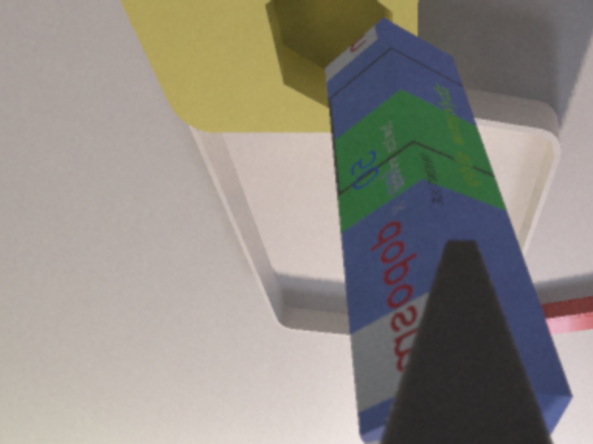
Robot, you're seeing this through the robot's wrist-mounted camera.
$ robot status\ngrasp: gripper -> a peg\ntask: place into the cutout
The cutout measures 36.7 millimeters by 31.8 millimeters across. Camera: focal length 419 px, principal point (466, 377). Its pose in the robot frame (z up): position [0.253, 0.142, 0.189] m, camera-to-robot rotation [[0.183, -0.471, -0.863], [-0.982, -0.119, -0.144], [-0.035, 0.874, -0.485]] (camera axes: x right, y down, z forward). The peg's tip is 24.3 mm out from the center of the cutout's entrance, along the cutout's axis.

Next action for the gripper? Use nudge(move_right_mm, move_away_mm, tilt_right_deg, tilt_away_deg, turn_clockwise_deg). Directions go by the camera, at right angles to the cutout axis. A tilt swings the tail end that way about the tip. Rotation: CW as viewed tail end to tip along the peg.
nudge(-13.2, -1.4, 0, 0, 6)

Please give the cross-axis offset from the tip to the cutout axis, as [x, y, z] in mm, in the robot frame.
[-0.7, 12.9, 3.1]

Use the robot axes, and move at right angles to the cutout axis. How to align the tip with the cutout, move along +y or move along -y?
+y

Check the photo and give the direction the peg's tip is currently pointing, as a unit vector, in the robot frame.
[-0.01, 0.24, -0.97]

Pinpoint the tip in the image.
(394, 101)

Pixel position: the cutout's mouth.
(335, 49)

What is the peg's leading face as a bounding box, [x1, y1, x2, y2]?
[327, 22, 453, 160]

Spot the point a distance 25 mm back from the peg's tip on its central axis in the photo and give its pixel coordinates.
(408, 163)

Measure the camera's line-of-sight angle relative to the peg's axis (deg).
29

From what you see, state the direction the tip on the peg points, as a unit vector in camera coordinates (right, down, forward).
[-0.20, -0.87, 0.45]

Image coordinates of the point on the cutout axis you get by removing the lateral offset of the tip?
(341, 99)

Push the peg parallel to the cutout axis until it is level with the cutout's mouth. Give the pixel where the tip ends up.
(384, 51)
